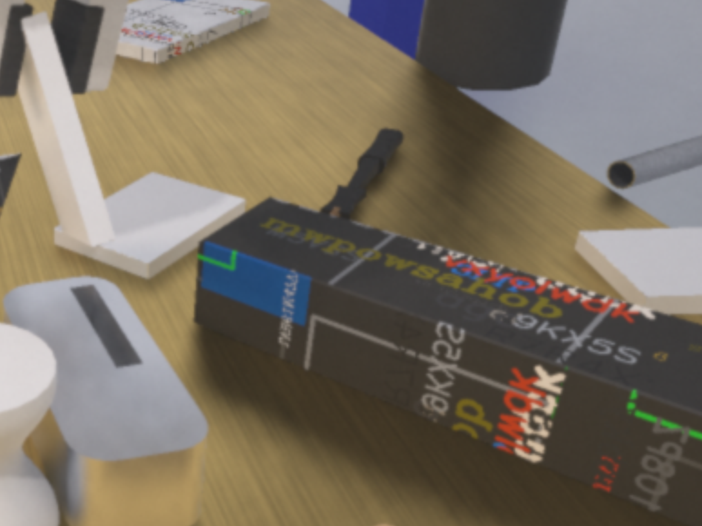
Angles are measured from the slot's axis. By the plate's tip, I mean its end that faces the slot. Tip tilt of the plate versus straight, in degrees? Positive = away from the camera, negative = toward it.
-18.4°
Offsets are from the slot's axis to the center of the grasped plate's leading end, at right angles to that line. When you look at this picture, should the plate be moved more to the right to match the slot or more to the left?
right
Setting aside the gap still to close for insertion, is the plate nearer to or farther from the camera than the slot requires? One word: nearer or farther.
farther
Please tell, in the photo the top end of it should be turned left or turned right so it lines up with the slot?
right
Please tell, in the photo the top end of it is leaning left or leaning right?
left
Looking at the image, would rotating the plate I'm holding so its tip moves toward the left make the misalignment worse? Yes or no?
No
